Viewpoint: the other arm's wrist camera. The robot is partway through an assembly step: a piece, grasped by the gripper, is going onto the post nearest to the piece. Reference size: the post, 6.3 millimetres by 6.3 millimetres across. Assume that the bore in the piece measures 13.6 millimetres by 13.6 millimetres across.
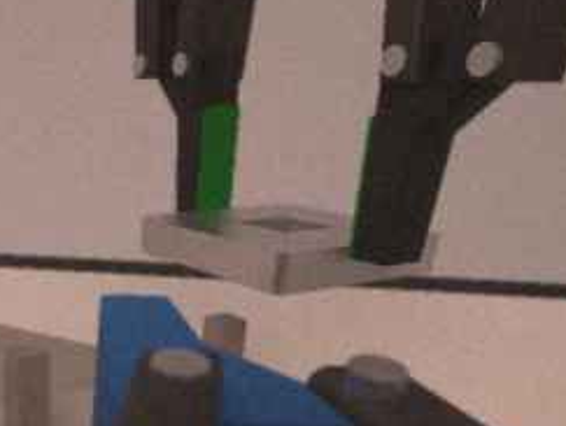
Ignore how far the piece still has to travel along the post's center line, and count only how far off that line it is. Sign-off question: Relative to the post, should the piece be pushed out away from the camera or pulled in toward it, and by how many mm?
In toward the camera, 4.8 mm
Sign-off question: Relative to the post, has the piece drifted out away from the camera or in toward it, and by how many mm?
Out away from the camera, 4.8 mm
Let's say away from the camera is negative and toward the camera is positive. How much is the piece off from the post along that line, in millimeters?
-4.8 mm
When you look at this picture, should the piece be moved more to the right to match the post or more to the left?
left
